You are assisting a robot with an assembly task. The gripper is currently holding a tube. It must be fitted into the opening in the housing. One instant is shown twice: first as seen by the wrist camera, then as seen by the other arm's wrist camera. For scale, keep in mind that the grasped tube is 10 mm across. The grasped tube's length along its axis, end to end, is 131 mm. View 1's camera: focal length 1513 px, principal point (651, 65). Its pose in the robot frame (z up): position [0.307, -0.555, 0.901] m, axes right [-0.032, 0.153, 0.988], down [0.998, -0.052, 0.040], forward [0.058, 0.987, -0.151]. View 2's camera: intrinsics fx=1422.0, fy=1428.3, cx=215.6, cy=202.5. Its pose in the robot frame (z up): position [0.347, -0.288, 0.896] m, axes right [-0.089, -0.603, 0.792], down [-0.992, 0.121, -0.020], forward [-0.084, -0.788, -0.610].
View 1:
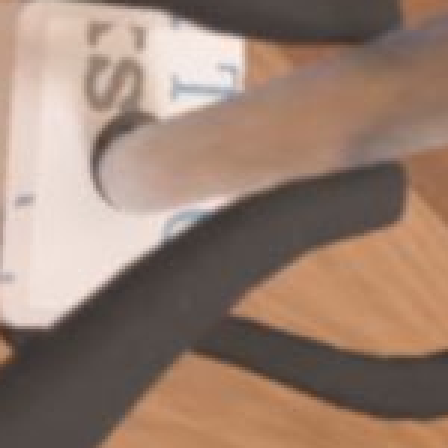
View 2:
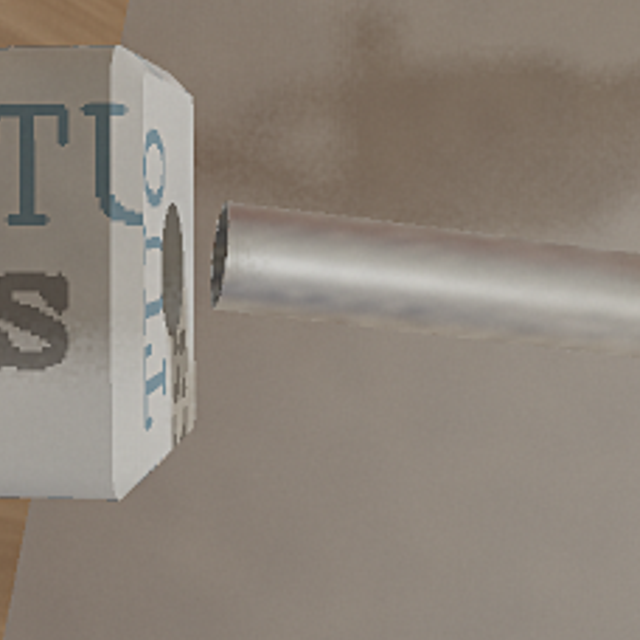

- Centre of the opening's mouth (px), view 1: (136, 161)
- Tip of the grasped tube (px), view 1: (142, 173)
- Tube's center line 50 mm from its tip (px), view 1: (323, 117)
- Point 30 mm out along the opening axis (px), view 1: (297, 169)
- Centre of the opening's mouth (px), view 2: (172, 269)
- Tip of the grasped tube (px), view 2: (219, 255)
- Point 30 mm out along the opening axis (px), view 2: (507, 270)
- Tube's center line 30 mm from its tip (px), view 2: (530, 292)
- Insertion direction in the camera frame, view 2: [-0.99, 0.01, 0.14]
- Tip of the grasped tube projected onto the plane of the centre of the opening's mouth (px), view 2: (175, 255)
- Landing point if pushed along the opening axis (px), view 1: (122, 172)

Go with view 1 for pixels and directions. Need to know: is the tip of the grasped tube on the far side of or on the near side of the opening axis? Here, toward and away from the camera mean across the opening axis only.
Near side

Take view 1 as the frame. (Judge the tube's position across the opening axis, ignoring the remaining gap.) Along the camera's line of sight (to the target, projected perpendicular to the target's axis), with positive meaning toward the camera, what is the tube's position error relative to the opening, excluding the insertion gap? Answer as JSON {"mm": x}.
{"mm": 2}

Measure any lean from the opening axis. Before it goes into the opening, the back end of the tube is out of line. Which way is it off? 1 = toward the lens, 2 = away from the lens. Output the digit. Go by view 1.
1

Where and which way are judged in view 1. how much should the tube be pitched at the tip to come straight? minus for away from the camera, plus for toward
+15.6°

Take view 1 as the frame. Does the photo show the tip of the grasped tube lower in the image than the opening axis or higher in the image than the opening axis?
Lower

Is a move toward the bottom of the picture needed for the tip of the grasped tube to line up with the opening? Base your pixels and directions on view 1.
No

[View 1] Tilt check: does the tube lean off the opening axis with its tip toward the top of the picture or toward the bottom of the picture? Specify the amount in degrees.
Down, 6.9°

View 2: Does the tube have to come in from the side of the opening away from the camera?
Yes
